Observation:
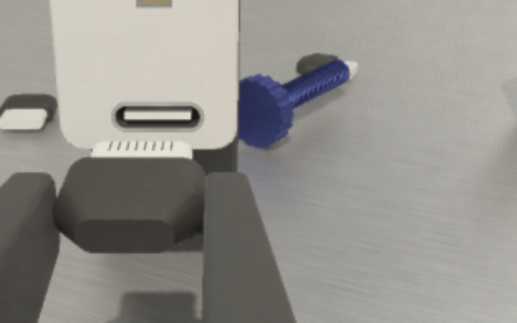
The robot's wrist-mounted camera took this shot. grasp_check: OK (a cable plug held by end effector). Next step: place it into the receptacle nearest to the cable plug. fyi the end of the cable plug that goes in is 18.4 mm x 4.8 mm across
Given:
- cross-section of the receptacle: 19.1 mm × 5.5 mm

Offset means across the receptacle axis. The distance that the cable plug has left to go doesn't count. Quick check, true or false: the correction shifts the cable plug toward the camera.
False
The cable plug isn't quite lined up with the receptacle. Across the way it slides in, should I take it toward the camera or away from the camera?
away
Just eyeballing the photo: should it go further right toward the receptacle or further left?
It should go further right.
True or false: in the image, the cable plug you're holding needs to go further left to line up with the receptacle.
False
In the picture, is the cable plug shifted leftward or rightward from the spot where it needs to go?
It's shifted leftward.
